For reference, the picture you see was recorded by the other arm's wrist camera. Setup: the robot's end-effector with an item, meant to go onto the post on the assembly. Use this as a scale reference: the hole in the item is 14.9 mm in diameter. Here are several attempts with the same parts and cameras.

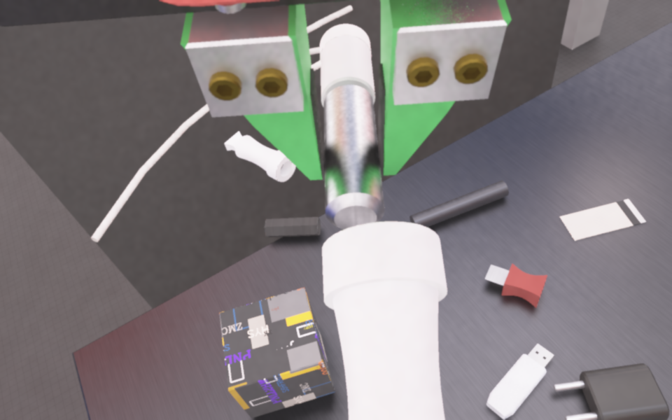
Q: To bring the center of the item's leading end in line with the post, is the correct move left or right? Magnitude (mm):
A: 5 mm left

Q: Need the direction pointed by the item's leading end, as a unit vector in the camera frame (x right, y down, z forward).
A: [-0.05, -0.90, 0.44]

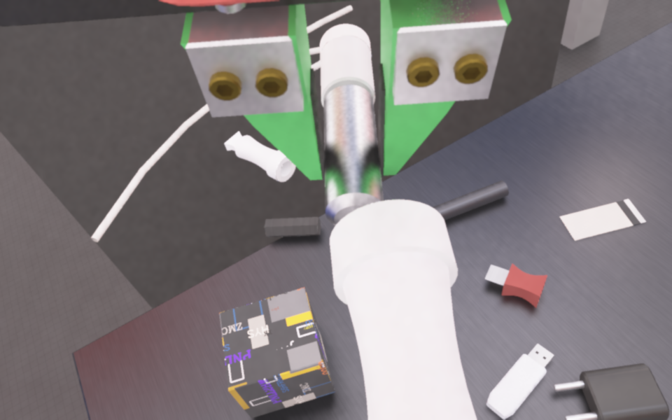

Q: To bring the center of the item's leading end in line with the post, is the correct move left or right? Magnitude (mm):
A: 7 mm left

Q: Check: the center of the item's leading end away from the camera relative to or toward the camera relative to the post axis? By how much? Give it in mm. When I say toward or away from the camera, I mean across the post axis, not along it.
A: 0 mm

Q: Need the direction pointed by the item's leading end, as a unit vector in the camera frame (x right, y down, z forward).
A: [-0.09, -0.78, 0.62]

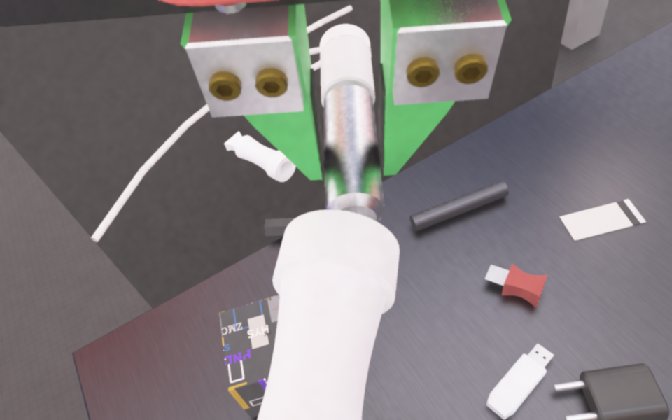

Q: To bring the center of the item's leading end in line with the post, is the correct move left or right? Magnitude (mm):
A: 3 mm right

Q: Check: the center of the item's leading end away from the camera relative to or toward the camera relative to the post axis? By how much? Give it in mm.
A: 0 mm

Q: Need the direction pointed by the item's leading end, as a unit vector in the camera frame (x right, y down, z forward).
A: [0.15, -0.79, 0.60]

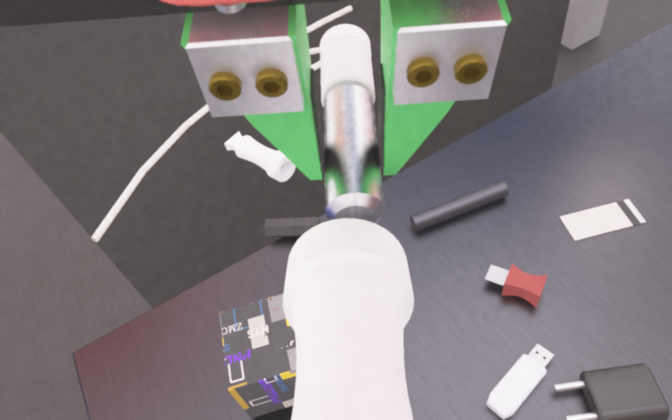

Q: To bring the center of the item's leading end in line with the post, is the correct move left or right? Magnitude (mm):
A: 2 mm right

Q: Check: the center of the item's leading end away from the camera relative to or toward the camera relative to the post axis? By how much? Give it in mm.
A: 1 mm away

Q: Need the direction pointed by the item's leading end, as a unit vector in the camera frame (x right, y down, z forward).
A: [0.00, -0.51, 0.86]

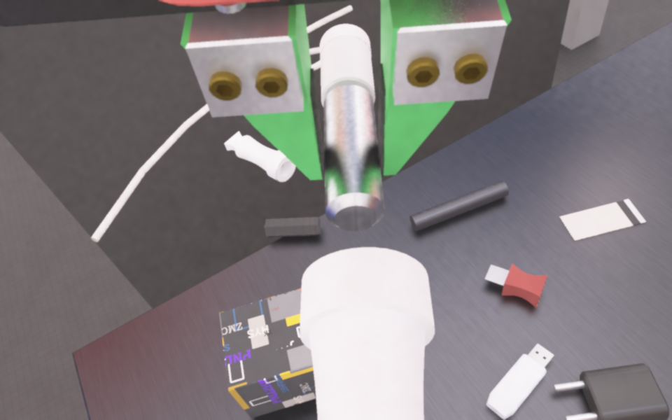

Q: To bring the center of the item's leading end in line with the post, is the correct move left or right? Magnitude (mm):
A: 1 mm left

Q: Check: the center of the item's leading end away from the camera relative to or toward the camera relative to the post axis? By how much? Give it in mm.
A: 2 mm toward

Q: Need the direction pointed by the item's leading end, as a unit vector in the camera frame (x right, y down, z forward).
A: [0.00, -0.79, 0.61]

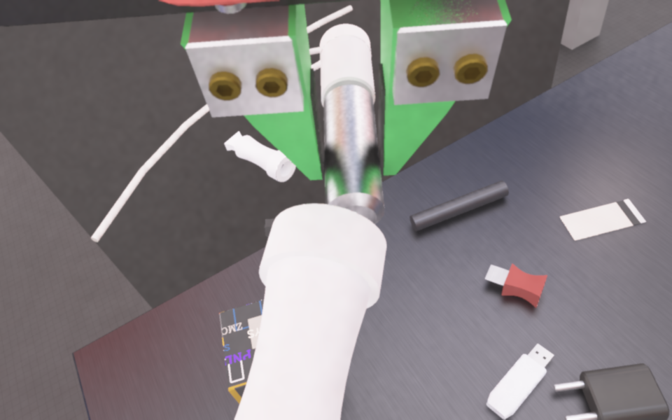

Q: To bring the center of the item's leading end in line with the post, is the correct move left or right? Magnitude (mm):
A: 6 mm right

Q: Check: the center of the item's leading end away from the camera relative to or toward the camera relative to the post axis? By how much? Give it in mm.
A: 0 mm

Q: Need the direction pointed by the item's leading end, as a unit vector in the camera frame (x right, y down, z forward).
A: [0.18, -0.80, 0.58]

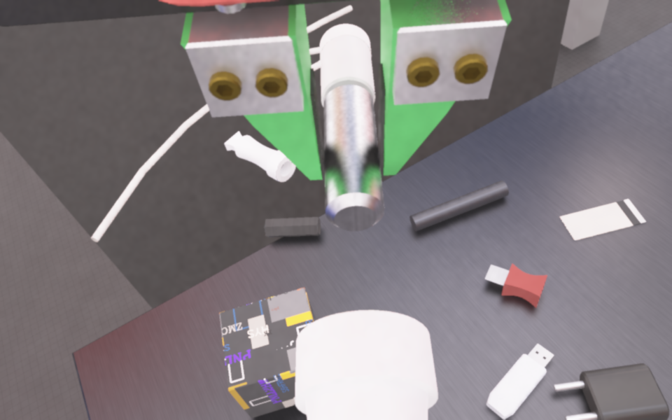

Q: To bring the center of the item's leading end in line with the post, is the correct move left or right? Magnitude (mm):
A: 0 mm

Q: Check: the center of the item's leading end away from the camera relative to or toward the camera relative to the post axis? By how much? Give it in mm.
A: 0 mm

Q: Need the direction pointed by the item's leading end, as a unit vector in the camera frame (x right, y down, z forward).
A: [-0.03, -0.79, 0.61]

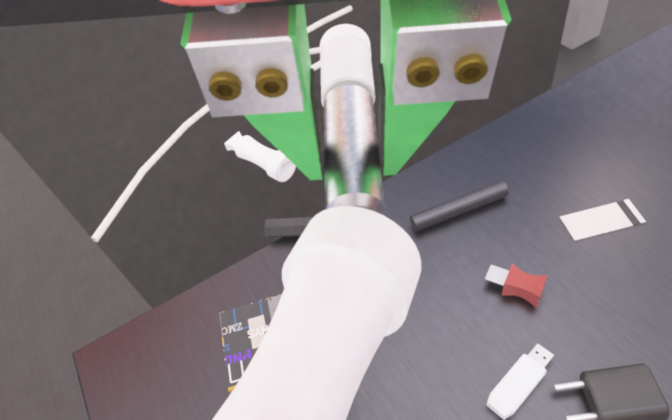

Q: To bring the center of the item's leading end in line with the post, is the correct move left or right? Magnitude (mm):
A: 1 mm left

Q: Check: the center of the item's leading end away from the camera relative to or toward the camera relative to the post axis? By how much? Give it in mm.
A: 3 mm toward

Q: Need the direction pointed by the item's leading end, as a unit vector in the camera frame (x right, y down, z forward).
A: [0.34, -0.61, 0.72]
